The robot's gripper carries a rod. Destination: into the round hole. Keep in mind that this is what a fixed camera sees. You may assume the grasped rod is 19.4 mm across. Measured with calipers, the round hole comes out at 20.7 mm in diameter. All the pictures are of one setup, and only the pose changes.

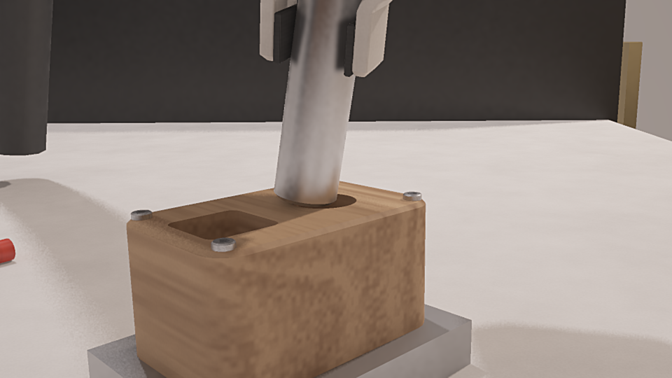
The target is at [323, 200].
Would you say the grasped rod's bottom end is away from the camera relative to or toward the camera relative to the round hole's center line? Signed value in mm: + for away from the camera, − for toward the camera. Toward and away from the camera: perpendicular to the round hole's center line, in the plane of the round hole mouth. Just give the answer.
-3.0
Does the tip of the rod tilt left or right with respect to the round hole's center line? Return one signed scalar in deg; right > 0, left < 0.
-9

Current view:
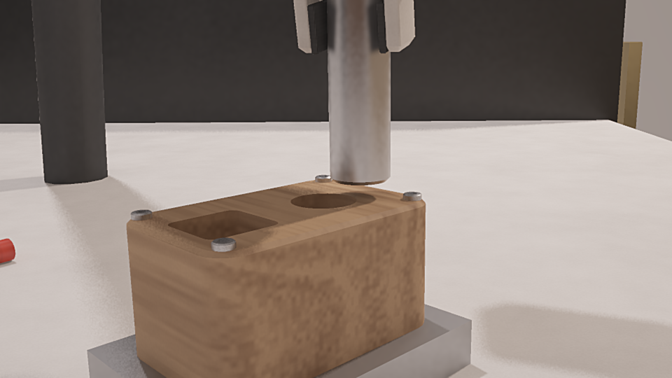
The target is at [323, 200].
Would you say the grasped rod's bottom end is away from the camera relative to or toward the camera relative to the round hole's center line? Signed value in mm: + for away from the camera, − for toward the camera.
+6.7
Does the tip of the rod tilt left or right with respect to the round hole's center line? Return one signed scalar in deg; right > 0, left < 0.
0

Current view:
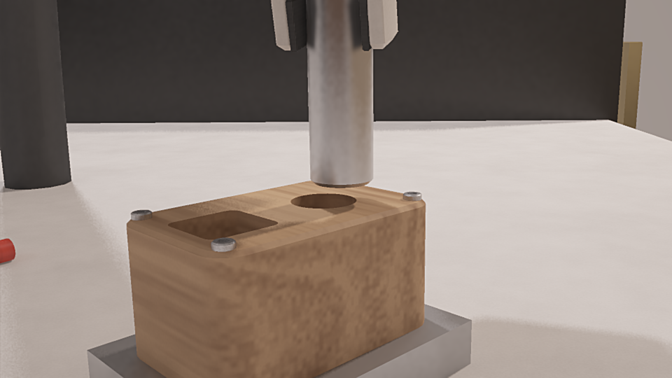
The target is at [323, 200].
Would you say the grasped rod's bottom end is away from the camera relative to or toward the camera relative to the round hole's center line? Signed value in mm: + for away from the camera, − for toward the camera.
-2.1
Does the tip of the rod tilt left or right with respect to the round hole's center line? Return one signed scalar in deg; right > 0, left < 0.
0

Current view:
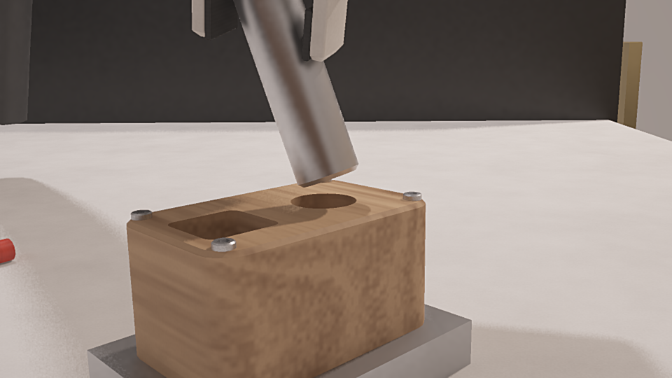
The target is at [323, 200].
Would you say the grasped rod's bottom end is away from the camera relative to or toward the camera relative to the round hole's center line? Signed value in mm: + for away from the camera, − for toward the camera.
-6.6
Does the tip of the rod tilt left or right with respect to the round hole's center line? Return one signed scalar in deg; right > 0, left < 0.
+18

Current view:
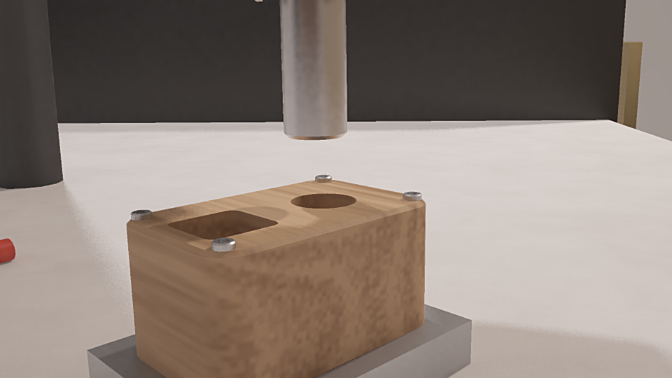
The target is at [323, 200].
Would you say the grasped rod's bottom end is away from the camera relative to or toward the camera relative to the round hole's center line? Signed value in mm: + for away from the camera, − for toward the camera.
+0.7
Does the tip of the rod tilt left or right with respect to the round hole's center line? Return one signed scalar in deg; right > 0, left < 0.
0

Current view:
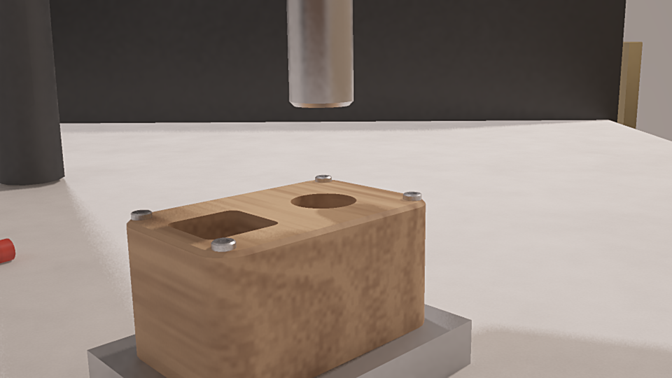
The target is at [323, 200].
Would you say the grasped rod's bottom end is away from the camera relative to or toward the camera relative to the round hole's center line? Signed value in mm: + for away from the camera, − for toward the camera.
0.0
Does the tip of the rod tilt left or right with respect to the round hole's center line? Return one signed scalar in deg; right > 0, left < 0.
0

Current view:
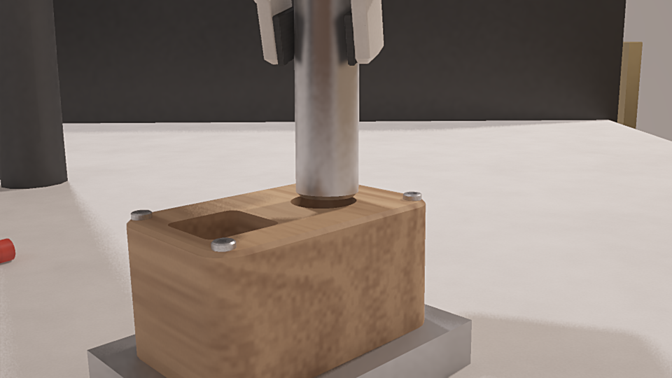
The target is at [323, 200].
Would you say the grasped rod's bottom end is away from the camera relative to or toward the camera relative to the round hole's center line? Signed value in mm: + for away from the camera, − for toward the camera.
-1.8
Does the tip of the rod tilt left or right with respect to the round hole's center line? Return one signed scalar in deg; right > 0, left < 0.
-1

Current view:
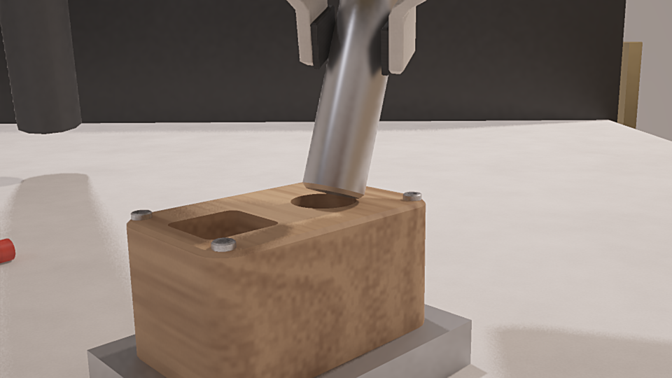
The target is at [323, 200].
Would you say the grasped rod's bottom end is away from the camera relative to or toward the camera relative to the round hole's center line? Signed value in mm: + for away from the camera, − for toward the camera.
-3.1
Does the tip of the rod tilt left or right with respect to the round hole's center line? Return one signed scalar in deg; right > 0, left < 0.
-13
